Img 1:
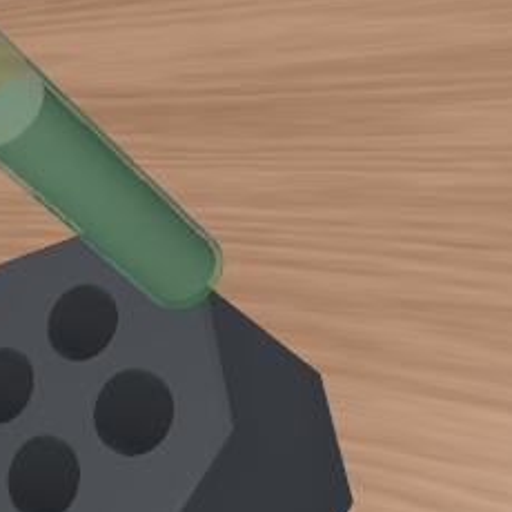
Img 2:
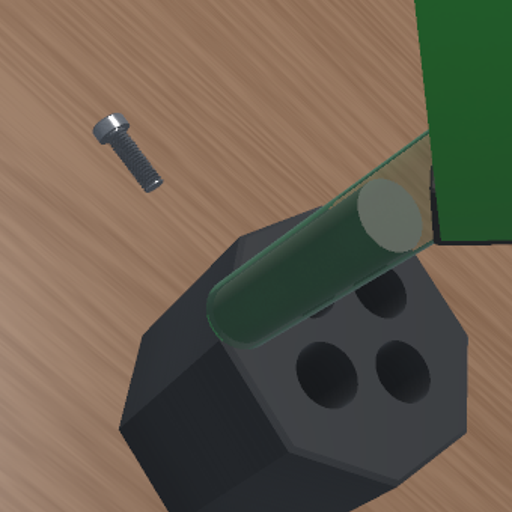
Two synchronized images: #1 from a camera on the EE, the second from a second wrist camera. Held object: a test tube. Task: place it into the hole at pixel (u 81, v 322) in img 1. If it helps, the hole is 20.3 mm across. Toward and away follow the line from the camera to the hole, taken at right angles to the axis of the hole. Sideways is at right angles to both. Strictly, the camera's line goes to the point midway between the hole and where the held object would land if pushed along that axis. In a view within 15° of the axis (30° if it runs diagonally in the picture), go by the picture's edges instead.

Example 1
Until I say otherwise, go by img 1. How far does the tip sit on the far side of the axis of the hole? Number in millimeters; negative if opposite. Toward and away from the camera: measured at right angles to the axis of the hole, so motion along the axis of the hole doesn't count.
-23.0
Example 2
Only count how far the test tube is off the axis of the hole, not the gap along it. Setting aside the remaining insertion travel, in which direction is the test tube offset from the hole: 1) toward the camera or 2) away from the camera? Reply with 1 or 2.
1
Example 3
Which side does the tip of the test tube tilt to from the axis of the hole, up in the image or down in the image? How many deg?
4 degrees down
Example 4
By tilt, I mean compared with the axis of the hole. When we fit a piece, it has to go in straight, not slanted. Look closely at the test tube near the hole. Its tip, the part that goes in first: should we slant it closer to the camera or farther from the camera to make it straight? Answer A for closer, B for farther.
B
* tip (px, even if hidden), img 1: (185, 271)
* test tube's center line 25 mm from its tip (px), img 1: (125, 217)
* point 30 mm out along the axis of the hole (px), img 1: (13, 278)
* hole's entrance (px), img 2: (327, 374)
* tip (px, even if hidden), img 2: (239, 314)
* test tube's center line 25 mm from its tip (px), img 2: (288, 282)
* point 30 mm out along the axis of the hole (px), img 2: (389, 331)
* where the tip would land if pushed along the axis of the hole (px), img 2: (221, 330)
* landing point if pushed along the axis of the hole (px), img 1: (206, 288)
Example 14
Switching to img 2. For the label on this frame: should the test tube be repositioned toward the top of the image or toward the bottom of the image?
Bottom
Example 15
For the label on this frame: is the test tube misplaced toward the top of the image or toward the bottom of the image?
Top
